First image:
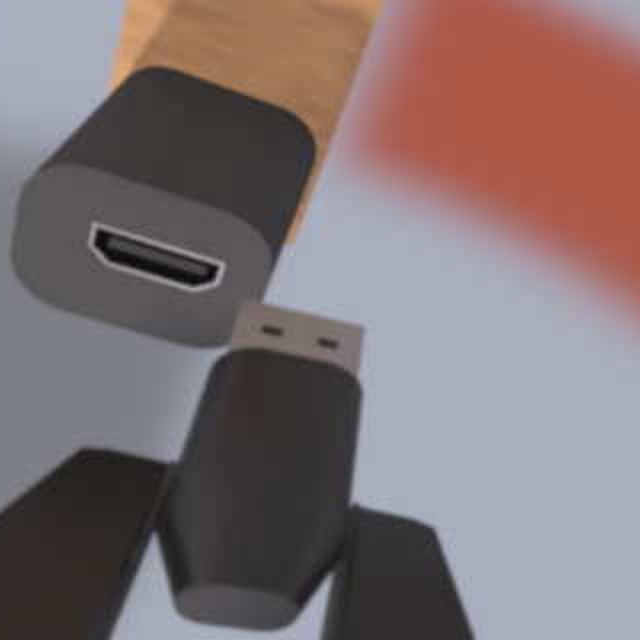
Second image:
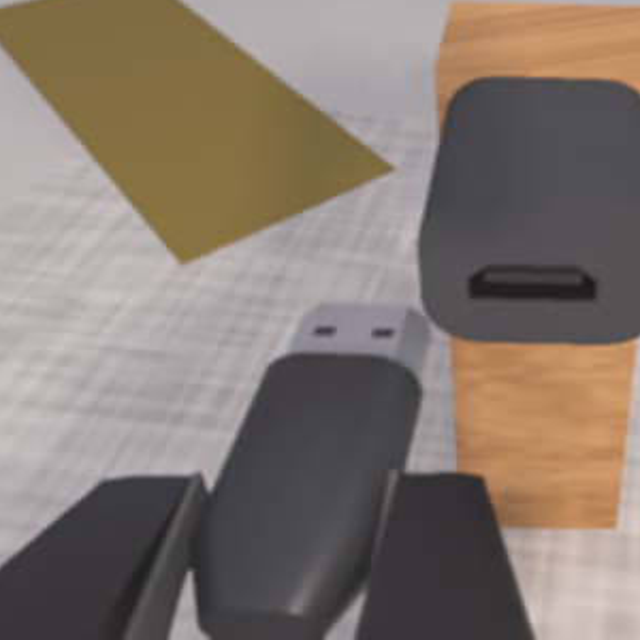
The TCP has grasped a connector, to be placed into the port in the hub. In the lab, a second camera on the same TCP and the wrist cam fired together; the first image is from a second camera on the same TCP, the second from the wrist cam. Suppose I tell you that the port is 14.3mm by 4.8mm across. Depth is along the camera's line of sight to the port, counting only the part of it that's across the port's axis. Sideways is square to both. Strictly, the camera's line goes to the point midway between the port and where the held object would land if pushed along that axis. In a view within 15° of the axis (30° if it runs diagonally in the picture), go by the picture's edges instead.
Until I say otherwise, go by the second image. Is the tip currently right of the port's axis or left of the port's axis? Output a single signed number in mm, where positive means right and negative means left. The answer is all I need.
-17.6
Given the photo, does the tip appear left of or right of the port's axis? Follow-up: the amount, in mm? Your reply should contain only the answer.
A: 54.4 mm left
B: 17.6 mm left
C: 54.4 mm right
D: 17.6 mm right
B
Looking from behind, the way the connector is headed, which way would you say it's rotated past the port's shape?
Counterclockwise.
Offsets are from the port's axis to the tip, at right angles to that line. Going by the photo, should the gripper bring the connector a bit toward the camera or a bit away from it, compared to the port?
A bit toward the camera, 4.1 mm.
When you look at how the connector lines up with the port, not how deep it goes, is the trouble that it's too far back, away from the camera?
Yes
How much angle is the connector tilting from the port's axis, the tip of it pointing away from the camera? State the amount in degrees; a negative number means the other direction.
-1
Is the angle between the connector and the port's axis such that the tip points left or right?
Right
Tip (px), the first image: (301, 325)
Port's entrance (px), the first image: (155, 260)
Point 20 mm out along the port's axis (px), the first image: (78, 388)
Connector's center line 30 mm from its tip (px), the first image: (245, 570)
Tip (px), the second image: (367, 317)
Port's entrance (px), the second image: (532, 283)
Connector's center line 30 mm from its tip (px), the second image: (274, 588)
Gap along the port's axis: 4.7 mm
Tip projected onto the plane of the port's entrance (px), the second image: (374, 288)
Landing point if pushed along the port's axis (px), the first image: (309, 299)
